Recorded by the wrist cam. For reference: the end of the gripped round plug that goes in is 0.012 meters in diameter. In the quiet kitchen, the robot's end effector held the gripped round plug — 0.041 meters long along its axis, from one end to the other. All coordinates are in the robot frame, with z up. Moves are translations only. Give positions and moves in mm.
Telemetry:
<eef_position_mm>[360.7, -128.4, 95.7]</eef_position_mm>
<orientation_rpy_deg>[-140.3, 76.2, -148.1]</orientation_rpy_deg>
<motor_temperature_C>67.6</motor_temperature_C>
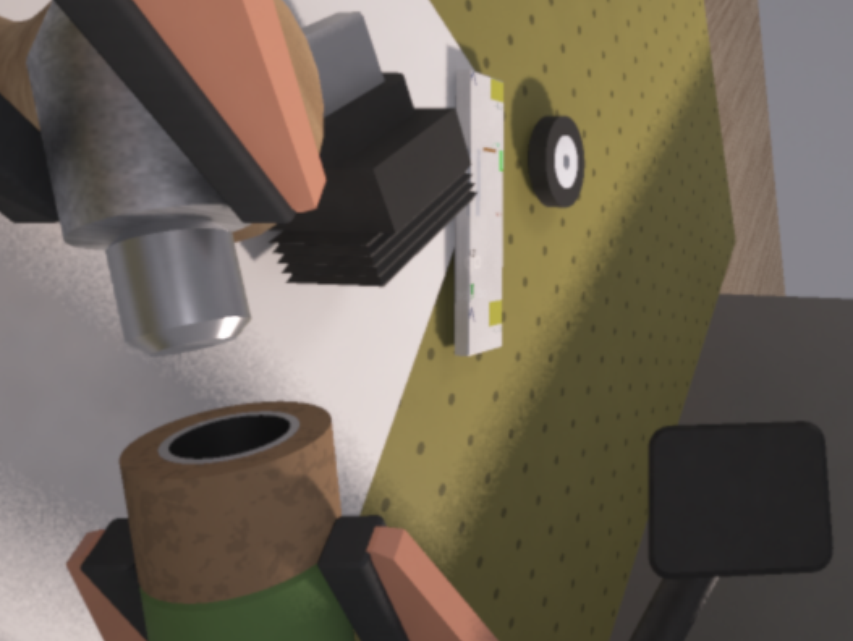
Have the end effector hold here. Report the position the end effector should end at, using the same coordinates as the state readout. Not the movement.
[360.7, -128.4, 95.7]
